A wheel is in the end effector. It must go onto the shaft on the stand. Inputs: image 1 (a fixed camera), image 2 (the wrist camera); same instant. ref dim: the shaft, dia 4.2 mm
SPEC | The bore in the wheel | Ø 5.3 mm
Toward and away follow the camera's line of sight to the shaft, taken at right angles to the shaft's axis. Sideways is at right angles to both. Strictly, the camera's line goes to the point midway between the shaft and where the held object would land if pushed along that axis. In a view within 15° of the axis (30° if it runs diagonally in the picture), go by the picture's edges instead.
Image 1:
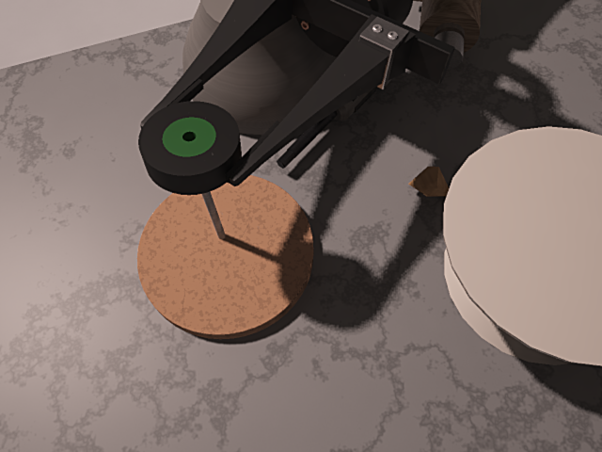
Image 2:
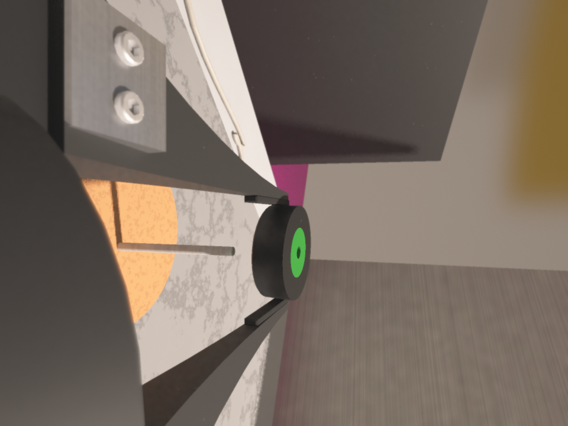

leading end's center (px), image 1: (194, 158)
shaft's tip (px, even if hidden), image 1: (200, 177)
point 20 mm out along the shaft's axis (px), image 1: (190, 152)
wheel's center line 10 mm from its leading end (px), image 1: (190, 141)
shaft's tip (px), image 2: (233, 251)
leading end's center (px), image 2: (270, 250)
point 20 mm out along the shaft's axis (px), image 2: (276, 253)
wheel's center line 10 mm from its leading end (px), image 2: (291, 251)
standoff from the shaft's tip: 17.0 mm
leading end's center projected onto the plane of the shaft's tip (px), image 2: (233, 248)
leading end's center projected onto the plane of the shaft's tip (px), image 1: (202, 179)
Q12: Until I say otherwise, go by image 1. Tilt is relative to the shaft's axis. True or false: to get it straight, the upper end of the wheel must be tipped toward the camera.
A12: True
